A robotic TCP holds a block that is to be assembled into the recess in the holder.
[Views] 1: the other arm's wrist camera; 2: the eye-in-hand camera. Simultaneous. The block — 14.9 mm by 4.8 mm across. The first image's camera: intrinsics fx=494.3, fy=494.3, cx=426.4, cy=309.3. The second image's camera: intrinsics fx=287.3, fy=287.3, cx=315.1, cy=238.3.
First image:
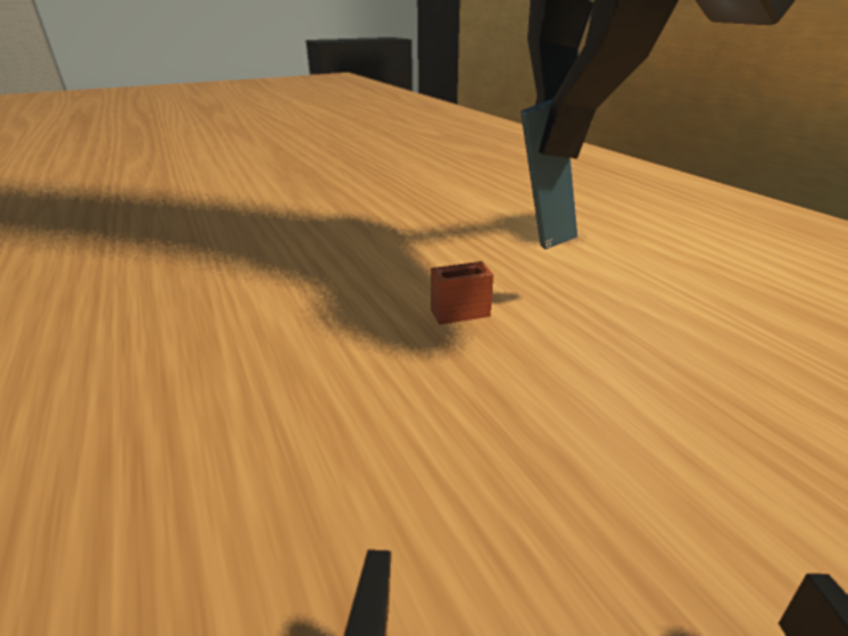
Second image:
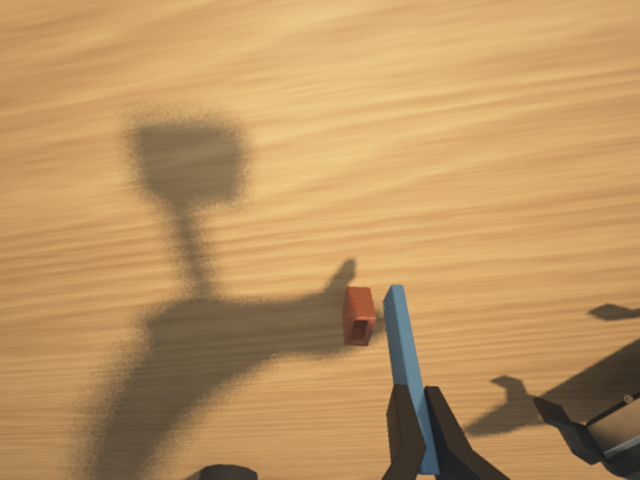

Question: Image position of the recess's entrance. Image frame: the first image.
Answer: x=461, y=270
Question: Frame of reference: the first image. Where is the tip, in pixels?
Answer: x=559, y=241
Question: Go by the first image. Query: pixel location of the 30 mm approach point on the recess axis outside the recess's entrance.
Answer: x=464, y=197
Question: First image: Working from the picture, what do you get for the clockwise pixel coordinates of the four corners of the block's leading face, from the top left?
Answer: x=539, y=245, x=572, y=232, x=578, y=237, x=544, y=250
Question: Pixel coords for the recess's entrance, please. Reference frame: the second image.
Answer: x=359, y=332
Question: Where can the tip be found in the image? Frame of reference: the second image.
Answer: x=392, y=293
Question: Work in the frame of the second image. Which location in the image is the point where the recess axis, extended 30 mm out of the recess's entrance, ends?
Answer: x=367, y=395
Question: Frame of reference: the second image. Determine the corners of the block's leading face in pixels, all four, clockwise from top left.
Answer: x=391, y=283, x=403, y=284, x=393, y=302, x=381, y=302
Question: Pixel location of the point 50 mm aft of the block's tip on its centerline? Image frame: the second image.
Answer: x=418, y=456
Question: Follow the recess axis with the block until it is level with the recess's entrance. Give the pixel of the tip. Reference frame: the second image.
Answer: x=387, y=275
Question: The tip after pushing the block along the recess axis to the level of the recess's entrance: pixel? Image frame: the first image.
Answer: x=555, y=264
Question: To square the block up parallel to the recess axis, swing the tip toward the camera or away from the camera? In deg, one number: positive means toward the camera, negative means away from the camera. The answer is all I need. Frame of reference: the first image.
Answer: 8
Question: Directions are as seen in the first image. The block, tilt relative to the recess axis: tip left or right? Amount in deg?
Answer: right, 14 degrees
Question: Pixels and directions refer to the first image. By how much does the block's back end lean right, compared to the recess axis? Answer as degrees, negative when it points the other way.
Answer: -14
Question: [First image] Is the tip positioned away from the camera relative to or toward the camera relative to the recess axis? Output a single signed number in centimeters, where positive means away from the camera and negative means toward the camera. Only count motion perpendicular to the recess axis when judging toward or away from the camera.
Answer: 1.2
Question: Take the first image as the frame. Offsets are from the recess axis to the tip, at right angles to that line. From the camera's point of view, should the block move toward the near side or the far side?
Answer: Toward the near side.
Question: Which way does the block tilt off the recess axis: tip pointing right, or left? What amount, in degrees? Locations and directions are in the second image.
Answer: right, 4 degrees
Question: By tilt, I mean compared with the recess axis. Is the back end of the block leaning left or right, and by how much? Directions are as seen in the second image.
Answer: Left, 4°
